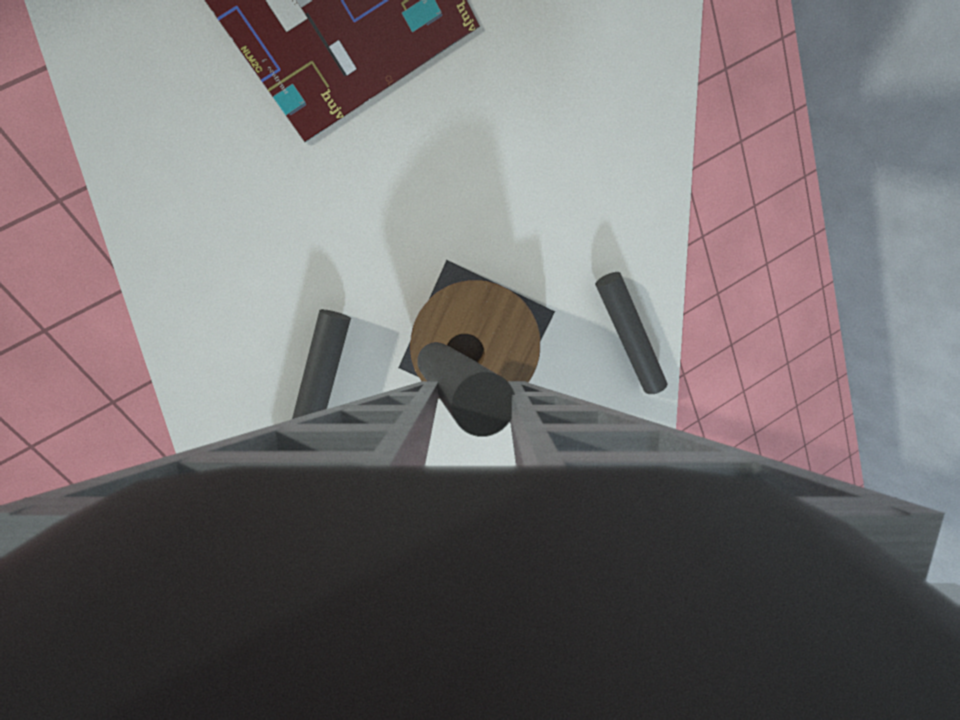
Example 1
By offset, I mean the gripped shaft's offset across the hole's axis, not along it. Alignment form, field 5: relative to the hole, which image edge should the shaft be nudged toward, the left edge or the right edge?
Right edge
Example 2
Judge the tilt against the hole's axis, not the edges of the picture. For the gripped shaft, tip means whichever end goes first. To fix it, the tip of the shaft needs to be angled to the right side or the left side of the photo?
It needs to be angled to the right side.
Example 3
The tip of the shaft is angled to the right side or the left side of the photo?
It is angled to the left side.
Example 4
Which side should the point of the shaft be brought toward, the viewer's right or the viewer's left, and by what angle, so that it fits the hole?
The viewer's right, 13°
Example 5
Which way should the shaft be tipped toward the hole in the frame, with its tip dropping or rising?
rising
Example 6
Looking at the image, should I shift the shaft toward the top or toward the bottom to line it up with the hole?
Shift it toward the bottom of the image.
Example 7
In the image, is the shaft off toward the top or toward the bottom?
Top
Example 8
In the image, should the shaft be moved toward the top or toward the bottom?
Bottom
